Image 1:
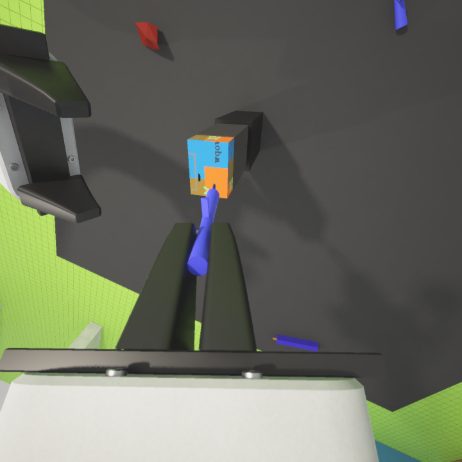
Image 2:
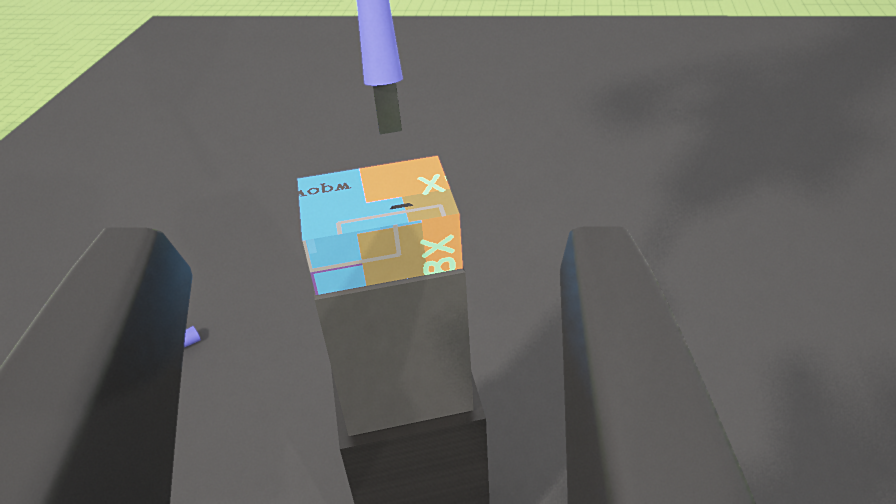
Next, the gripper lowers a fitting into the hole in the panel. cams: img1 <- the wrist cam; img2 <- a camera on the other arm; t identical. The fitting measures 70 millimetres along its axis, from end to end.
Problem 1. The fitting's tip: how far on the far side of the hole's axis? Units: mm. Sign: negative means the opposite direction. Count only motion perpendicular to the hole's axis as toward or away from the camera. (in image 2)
13.5
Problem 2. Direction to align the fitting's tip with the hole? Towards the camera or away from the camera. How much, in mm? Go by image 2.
13.5 mm towards
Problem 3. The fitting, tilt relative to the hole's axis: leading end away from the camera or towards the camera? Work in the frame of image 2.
Towards
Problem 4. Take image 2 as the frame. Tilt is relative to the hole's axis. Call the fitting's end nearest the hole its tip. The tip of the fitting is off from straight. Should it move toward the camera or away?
away
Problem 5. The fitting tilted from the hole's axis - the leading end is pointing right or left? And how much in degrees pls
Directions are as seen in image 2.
0 degrees
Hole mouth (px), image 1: [199, 177]
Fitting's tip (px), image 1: [214, 187]
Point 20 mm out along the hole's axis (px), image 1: [187, 189]
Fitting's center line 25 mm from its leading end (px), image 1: [210, 206]
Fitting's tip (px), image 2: [390, 132]
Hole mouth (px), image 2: [401, 206]
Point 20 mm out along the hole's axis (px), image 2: [391, 127]
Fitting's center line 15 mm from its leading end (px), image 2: [381, 66]
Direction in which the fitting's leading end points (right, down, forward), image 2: [0.09, 0.88, 0.47]
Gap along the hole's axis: 11.4 mm
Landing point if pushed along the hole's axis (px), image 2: [395, 173]
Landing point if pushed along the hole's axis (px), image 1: [219, 181]
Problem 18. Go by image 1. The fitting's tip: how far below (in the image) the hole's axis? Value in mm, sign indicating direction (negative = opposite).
1.2
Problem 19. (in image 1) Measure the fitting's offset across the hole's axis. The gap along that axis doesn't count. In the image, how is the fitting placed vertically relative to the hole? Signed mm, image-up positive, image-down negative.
-1.2 mm
